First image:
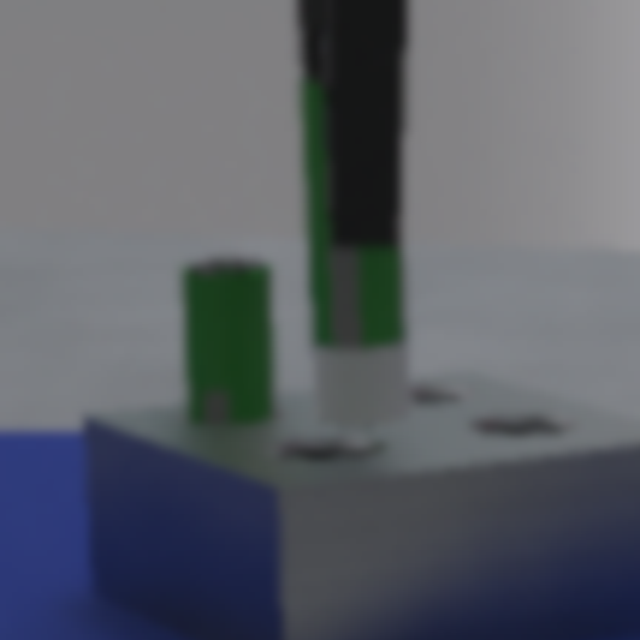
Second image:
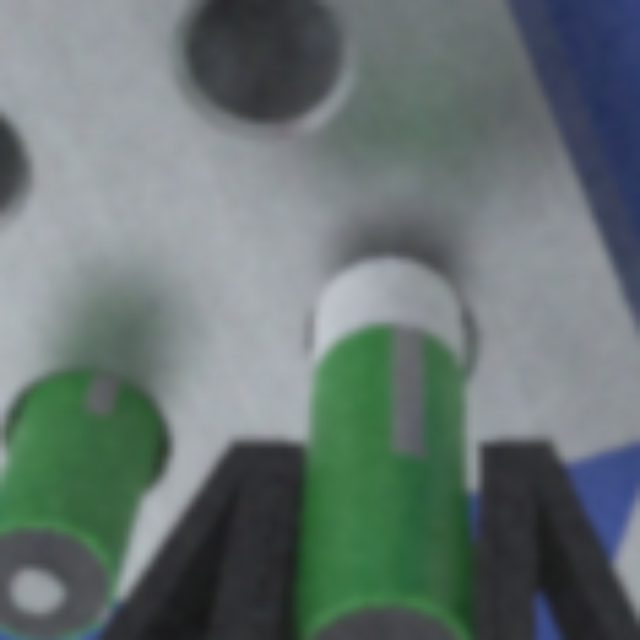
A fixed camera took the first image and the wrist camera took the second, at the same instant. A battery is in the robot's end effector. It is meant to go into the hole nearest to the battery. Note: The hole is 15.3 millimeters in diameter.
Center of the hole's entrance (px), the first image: (327, 448)
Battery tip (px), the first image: (363, 417)
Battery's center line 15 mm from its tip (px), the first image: (358, 316)
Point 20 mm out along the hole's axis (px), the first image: (323, 313)
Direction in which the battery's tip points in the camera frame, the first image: [0.05, 0.94, 0.34]
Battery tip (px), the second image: (388, 319)
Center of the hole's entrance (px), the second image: (392, 344)
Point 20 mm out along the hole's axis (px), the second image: (382, 458)
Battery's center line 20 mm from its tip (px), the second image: (387, 439)
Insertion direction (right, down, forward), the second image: [0.00, -0.38, 0.93]
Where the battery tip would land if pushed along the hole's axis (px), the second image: (391, 297)
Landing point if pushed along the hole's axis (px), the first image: (364, 446)

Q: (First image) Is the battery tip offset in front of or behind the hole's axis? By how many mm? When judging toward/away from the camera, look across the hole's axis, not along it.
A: 0.7 mm behind

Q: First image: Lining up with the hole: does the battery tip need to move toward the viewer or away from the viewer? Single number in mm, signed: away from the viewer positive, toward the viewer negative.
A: -0.7

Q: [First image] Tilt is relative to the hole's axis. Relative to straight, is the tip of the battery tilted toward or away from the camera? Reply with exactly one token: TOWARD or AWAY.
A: AWAY
